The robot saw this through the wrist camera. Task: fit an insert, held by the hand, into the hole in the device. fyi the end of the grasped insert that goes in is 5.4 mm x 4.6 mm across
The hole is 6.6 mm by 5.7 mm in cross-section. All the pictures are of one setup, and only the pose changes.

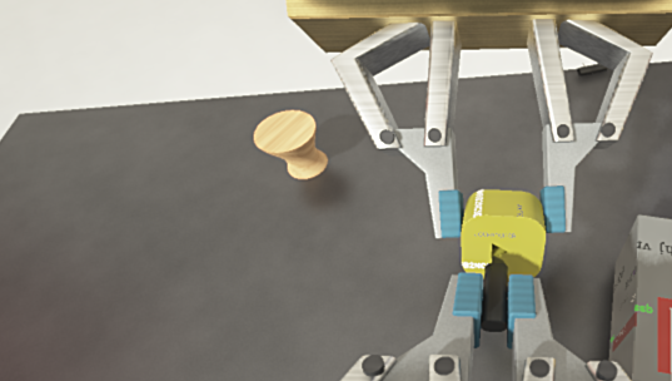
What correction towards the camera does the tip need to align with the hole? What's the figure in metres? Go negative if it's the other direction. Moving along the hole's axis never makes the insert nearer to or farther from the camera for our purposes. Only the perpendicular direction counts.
0.0000
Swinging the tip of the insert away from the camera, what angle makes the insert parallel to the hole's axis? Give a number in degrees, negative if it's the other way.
0
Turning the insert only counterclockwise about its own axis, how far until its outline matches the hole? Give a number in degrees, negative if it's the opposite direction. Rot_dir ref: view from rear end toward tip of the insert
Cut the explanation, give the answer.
0
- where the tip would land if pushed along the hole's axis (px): (497, 251)

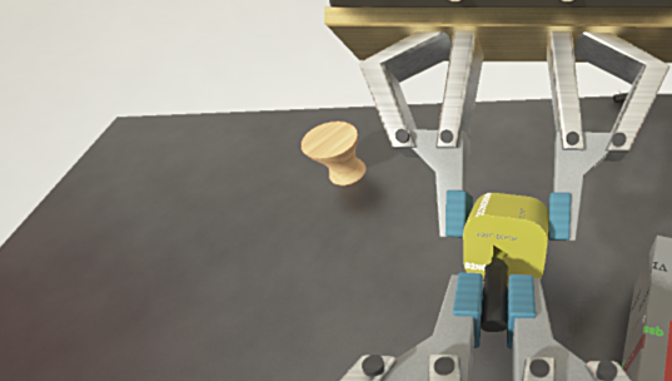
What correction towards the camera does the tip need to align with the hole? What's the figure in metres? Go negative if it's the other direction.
0.0000
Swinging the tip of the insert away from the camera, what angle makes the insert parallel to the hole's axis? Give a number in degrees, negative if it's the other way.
2
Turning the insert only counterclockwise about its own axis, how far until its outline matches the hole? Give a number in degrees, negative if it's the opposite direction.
-6
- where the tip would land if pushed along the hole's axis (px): (498, 253)

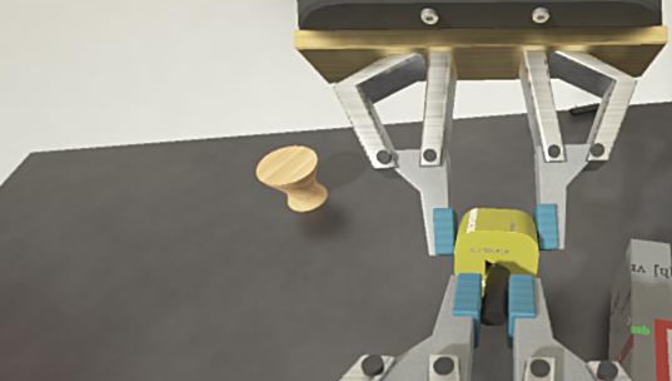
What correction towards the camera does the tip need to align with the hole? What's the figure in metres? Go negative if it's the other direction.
-0.0016
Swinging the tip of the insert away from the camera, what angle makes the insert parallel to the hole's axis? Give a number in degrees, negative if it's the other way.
-5
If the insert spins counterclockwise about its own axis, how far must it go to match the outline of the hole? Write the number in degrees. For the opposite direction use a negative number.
-2
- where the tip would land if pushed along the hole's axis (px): (499, 264)

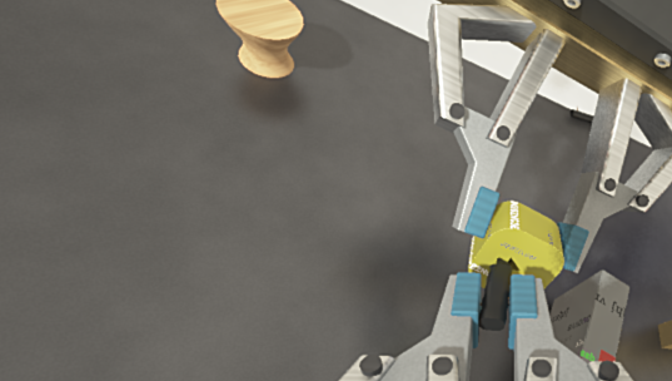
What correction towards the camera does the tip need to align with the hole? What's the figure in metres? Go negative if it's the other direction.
-0.0022
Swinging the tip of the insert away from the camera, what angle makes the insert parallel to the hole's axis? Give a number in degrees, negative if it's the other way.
-3
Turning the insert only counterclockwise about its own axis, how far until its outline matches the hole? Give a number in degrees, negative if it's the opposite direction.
-28
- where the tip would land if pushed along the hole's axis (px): (502, 260)

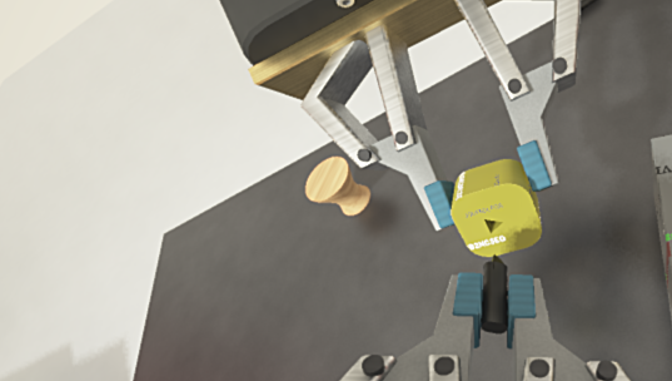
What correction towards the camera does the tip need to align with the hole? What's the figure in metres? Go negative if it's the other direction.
0.0038
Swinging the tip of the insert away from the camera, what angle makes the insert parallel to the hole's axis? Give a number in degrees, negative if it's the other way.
0
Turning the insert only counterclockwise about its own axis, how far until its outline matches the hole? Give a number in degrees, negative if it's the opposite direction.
38
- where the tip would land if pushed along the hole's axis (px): (496, 233)

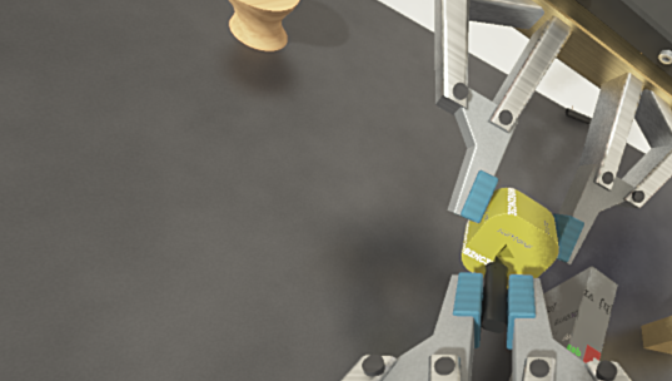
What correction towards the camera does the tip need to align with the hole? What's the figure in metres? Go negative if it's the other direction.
0.0011
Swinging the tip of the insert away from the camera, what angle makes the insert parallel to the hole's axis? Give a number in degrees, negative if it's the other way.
0
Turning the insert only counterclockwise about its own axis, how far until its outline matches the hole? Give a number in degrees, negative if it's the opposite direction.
-12
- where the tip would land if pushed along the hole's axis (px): (497, 255)

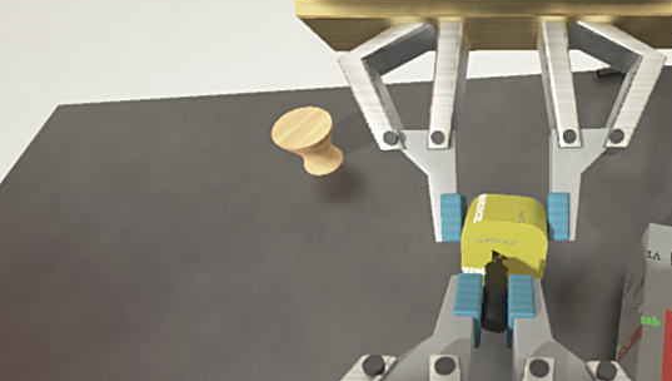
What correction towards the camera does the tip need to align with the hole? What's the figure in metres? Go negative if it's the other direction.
0.0001
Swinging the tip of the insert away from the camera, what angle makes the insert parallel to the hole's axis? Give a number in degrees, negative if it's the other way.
-1
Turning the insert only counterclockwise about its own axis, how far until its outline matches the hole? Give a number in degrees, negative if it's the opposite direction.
22
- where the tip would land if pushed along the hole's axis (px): (497, 257)

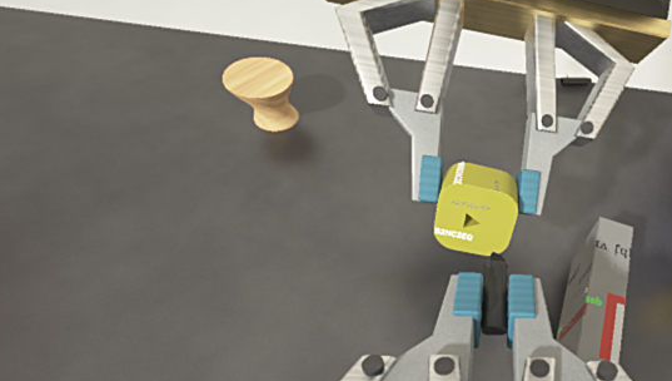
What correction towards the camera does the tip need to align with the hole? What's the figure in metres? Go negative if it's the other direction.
0.0004
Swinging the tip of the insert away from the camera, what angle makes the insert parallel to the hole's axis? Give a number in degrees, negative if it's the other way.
9
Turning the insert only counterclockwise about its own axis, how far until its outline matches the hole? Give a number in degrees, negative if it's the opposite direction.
-11
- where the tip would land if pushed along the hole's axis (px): (496, 225)
